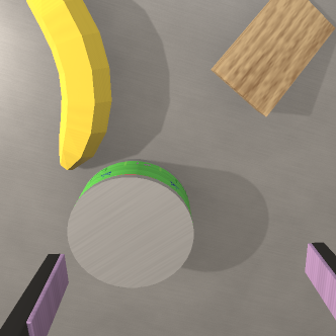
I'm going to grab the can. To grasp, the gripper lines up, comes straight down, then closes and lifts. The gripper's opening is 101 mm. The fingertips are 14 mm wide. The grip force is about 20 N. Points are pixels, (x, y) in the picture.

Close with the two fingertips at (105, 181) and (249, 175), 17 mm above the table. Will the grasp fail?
Yes.
